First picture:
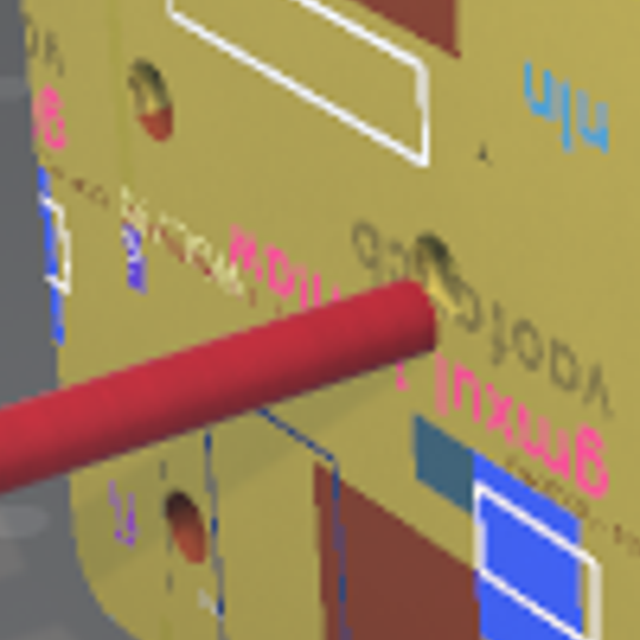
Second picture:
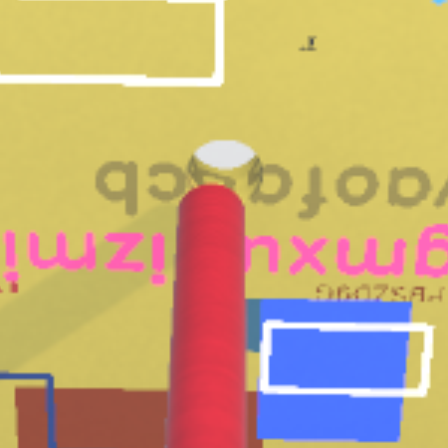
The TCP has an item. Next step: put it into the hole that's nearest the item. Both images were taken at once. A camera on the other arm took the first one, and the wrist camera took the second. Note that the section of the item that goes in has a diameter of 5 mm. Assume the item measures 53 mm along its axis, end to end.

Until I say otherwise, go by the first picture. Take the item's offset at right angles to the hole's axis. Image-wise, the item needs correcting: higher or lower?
Higher
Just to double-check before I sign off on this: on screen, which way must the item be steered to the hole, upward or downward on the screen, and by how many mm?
Upward, 2 mm
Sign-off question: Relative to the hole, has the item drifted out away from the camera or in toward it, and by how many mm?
Out away from the camera, 2 mm
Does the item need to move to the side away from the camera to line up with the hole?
No
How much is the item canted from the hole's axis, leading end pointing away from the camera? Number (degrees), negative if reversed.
0
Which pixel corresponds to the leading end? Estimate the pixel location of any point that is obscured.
[416, 315]
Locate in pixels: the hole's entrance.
[437, 276]
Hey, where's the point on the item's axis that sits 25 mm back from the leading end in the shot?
[71, 428]
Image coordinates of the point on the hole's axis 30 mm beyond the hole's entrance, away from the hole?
[17, 412]
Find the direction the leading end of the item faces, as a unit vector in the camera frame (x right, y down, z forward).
[0.77, -0.34, 0.54]
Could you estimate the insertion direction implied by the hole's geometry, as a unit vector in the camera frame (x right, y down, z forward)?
[0.77, -0.34, 0.54]
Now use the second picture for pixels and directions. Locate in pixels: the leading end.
[211, 213]
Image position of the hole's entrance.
[224, 173]
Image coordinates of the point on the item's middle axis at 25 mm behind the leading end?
[206, 417]
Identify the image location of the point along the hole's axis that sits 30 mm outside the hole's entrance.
[221, 421]
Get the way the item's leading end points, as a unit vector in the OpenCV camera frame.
[0.01, -0.55, 0.84]
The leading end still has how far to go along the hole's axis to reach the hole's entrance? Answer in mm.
1 mm
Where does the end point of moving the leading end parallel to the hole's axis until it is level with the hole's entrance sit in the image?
[211, 205]
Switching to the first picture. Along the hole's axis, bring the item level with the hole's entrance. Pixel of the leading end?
[430, 311]
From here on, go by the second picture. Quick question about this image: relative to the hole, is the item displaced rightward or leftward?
It's displaced leftward.
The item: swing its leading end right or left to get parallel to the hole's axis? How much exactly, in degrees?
0°
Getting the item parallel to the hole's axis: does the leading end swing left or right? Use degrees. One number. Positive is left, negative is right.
0
